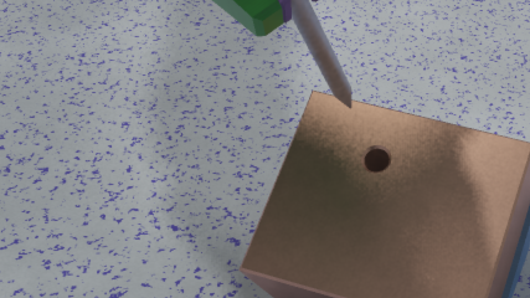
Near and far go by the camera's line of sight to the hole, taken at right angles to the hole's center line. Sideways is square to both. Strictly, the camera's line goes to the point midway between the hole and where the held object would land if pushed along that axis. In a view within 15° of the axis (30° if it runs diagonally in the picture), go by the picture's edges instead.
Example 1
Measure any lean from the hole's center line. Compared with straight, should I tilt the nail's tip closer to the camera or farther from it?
Farther from the camera.
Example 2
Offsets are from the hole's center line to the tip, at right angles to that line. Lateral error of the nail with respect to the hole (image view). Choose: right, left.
Left
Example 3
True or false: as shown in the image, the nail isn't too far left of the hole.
False
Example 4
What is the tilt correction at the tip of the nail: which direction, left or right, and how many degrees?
Left, 3°
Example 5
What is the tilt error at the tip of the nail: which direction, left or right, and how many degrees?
Right, 3°
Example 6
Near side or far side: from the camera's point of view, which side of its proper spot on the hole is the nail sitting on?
Far side
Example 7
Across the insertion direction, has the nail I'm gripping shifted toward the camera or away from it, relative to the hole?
It has shifted away from the camera.
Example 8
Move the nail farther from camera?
No
